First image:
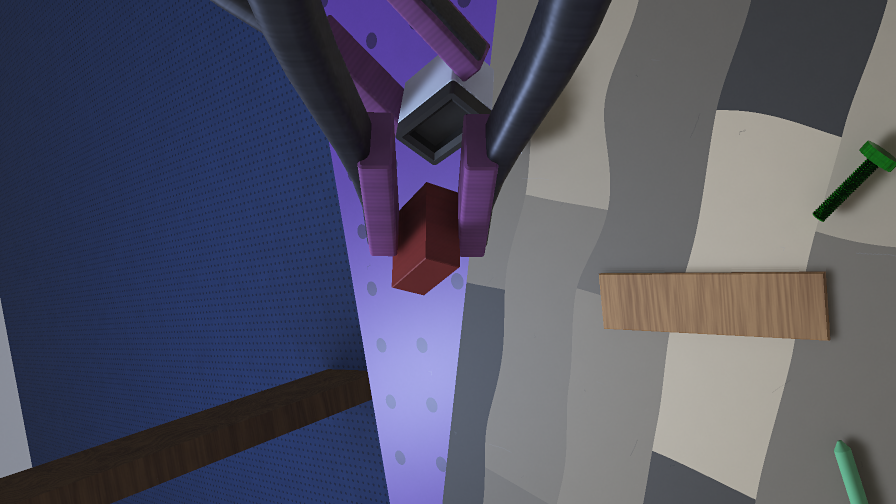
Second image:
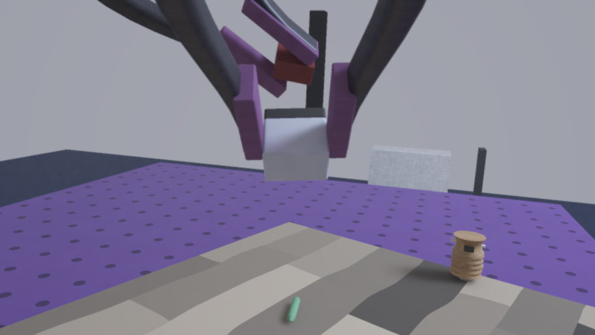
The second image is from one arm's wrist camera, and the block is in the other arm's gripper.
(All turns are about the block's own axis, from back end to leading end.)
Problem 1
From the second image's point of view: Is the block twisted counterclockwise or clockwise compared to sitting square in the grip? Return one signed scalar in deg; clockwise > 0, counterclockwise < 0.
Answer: -29
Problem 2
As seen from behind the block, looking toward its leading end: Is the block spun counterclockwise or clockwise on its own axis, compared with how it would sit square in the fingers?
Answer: Clockwise
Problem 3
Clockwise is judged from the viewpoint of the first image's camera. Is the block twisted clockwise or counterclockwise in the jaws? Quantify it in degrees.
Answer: Clockwise, 29 degrees
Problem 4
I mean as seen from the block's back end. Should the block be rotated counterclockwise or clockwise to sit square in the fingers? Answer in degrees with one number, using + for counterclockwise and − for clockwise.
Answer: 29
